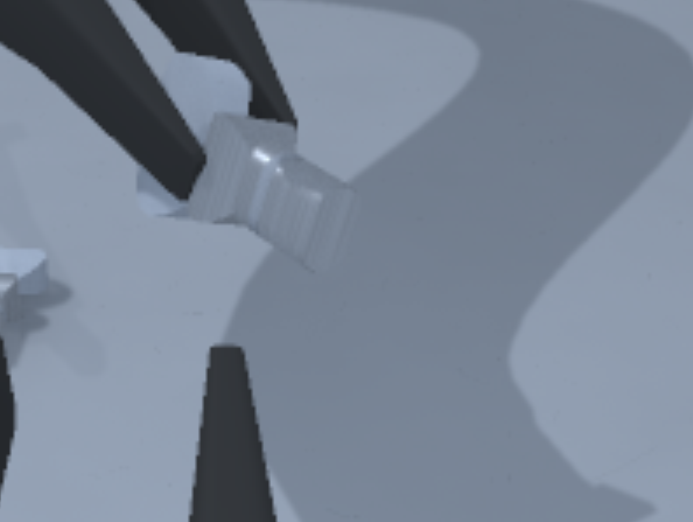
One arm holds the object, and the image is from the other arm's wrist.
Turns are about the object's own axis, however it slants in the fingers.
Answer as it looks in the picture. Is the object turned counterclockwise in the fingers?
no
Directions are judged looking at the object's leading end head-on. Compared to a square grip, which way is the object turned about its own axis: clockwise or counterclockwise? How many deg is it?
clockwise, 23°
